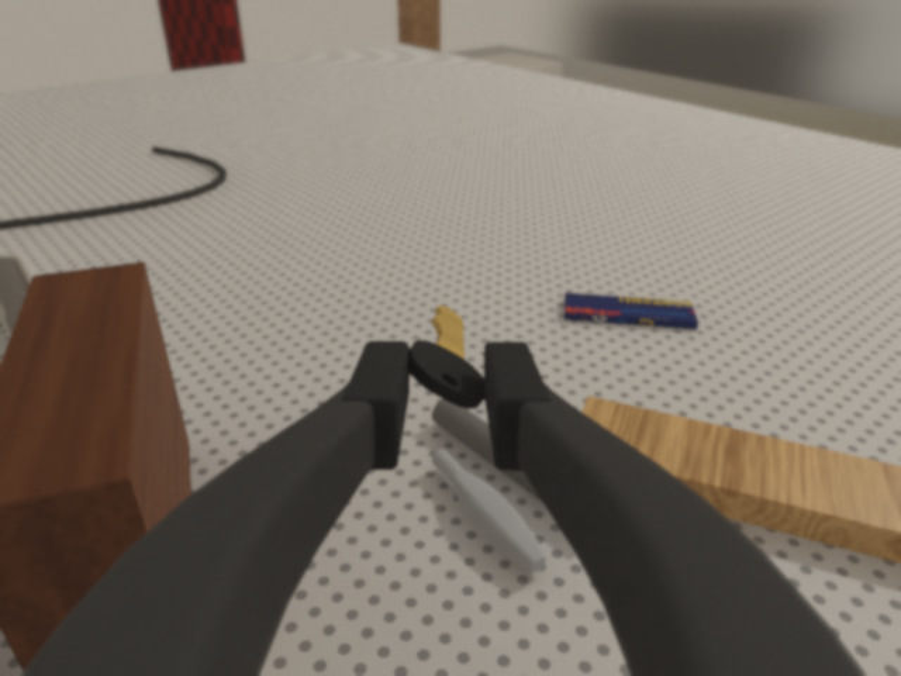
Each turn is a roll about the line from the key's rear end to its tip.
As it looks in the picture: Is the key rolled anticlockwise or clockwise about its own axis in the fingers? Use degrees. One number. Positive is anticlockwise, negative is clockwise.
-31

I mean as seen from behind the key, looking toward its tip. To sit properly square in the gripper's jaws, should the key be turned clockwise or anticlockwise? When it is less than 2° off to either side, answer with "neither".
anticlockwise

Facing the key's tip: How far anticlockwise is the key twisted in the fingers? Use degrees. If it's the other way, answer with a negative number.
31
